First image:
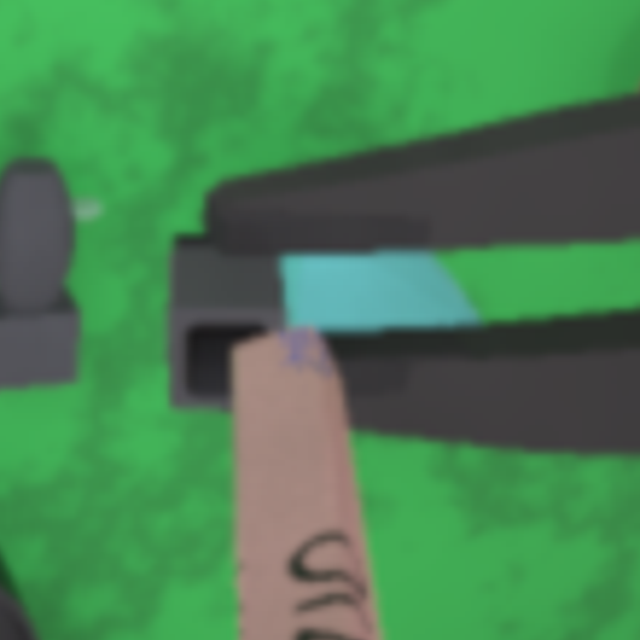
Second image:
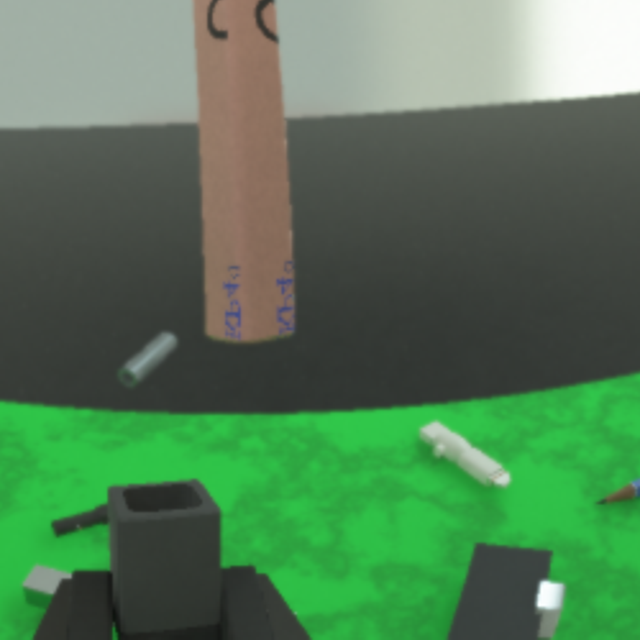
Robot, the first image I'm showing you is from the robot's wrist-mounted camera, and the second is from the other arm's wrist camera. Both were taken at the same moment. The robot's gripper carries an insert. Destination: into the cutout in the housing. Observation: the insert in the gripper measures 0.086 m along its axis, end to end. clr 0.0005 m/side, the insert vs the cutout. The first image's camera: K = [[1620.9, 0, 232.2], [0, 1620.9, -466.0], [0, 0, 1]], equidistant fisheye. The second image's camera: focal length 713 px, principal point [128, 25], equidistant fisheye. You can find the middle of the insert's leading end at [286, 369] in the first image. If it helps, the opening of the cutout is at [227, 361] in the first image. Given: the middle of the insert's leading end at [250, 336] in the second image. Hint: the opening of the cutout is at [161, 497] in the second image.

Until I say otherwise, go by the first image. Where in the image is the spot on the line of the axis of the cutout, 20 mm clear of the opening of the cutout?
[228, 446]
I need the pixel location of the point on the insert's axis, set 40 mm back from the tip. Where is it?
[307, 596]
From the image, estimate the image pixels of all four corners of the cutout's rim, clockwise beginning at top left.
[182, 323], [271, 322], [271, 397], [183, 398]
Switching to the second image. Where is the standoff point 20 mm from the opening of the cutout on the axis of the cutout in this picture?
[158, 362]
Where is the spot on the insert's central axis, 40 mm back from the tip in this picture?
[236, 38]
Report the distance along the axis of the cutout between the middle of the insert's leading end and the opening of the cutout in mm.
24 mm
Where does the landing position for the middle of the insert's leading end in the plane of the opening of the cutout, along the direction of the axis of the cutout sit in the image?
[252, 502]
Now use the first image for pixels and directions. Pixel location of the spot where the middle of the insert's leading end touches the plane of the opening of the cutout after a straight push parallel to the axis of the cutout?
[277, 274]
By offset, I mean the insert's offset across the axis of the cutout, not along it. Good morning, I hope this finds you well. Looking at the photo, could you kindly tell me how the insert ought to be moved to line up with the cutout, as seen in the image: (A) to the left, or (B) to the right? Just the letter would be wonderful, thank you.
A
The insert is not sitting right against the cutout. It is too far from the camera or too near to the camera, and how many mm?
Too near to the camera, by 11 mm.
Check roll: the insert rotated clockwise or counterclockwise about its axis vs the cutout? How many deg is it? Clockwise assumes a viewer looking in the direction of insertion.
counterclockwise, 20°
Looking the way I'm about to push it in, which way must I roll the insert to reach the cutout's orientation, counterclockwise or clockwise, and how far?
Clockwise, 20°.
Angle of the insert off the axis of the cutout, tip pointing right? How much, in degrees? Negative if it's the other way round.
0
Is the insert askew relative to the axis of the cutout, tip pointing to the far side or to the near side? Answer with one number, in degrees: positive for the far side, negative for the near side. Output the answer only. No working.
0
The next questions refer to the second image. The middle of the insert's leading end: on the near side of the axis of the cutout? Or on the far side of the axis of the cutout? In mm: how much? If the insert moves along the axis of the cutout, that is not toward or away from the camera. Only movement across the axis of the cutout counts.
near side, 3 mm
